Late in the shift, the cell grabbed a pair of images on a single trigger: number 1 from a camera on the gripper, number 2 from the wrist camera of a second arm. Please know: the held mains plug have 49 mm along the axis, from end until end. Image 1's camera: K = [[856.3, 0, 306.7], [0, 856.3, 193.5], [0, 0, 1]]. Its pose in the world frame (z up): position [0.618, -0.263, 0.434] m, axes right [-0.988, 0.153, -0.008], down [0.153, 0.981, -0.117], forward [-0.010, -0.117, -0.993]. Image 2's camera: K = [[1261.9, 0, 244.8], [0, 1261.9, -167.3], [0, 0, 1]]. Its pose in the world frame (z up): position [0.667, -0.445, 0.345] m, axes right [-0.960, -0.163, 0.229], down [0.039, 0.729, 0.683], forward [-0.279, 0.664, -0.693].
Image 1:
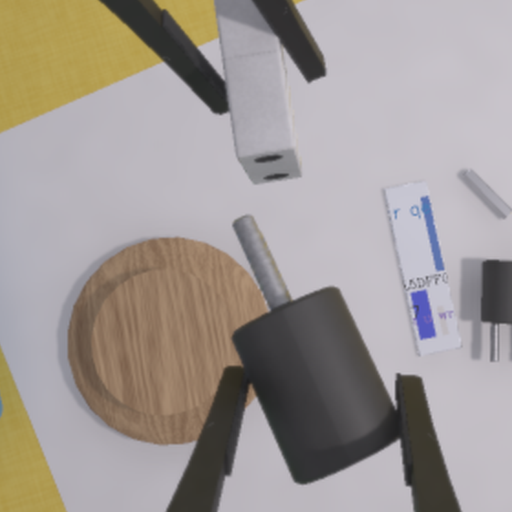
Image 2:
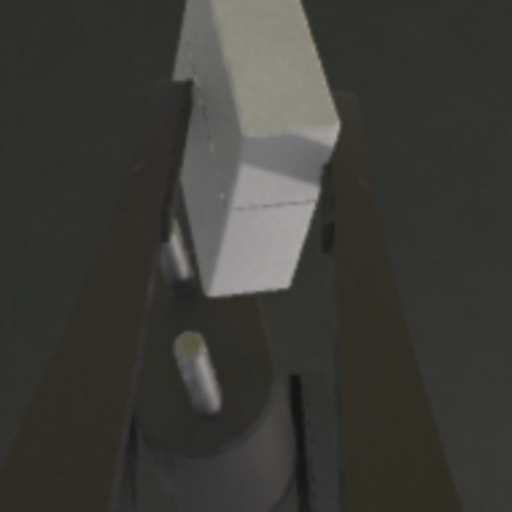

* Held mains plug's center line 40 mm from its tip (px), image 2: (215, 407)
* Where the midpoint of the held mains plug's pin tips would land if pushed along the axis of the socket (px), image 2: (185, 234)
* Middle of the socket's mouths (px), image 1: (272, 168)
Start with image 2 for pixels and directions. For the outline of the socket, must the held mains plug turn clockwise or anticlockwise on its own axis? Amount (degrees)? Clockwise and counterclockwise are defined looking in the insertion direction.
Anticlockwise, 1°
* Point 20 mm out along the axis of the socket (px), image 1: (286, 262)
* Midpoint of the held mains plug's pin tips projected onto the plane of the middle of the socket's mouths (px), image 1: (238, 167)
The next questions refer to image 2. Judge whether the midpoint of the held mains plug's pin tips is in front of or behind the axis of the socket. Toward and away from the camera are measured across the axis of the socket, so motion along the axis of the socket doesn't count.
In front
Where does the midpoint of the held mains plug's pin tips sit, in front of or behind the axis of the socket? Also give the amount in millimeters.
In front, 8 mm
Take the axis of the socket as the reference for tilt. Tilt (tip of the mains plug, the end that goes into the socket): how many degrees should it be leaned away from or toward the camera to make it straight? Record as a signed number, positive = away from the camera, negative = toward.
5°
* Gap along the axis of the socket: 12 mm
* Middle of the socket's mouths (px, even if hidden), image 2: (224, 194)
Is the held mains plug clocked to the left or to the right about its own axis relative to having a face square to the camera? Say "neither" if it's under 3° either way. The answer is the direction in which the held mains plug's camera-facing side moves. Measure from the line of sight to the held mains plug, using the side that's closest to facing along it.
Left
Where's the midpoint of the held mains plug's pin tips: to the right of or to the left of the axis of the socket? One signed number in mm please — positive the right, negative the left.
-4
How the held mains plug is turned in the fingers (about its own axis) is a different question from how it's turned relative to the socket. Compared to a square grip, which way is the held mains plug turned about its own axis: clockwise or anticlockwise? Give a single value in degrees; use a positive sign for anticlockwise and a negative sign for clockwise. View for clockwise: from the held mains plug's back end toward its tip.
+1
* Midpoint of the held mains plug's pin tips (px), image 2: (175, 283)
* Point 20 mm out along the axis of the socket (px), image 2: (206, 272)
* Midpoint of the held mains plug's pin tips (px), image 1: (246, 226)
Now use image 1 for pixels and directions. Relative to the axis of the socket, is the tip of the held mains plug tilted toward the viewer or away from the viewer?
Away
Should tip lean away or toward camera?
toward
